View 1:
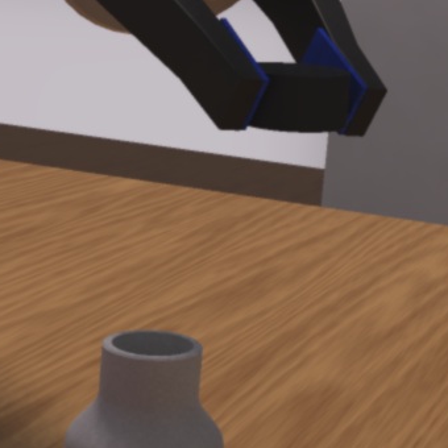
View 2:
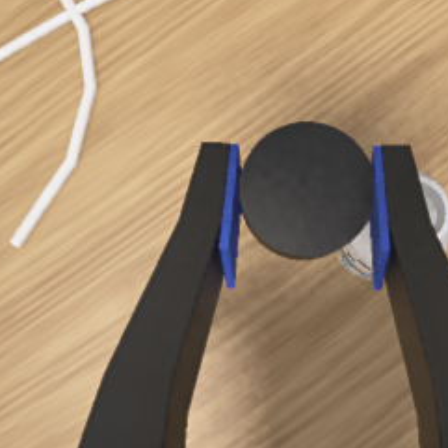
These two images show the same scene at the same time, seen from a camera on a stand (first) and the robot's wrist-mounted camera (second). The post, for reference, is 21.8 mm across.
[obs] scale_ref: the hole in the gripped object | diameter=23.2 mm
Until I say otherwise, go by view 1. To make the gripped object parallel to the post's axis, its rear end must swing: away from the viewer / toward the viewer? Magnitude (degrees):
2° away
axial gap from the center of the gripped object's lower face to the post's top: 48.4 mm
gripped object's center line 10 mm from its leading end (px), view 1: (294, 80)

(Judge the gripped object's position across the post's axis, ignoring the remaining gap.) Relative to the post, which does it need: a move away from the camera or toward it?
toward

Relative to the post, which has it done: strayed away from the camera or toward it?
away
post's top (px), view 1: (152, 343)
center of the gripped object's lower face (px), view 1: (291, 123)
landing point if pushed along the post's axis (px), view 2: (296, 223)
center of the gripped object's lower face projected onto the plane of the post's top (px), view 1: (272, 325)
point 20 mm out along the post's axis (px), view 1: (160, 254)
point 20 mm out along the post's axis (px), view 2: (431, 202)

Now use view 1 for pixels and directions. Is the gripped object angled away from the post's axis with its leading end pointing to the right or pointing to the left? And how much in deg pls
2° right

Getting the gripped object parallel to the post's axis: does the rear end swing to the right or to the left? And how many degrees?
2° right
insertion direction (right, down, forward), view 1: [-0.10, 0.98, 0.14]
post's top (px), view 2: (415, 212)
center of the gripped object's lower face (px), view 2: (302, 198)
